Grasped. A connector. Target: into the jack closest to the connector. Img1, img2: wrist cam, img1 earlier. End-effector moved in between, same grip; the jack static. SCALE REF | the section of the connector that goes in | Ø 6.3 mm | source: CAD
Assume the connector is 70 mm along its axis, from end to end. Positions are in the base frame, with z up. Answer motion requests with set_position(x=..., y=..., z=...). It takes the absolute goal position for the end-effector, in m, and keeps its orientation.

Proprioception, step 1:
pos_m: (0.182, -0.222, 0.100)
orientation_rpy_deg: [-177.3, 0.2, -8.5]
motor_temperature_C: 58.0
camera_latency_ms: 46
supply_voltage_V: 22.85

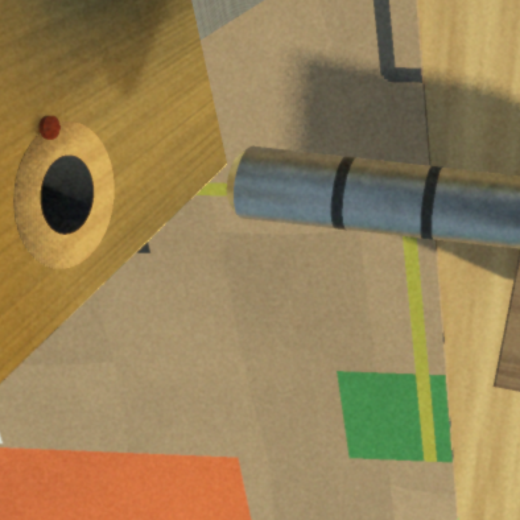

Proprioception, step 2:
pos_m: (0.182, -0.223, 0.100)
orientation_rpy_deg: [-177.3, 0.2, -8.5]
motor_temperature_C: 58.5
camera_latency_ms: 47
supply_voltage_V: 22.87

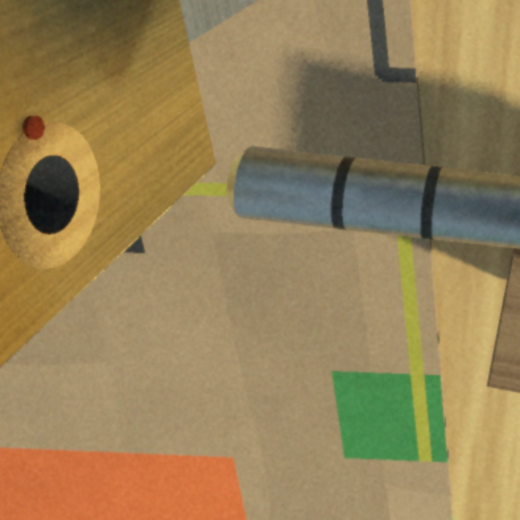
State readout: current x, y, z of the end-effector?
(0.182, -0.223, 0.100)

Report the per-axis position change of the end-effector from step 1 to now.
(0.000, -0.001, 0.000)

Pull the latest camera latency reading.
47 ms
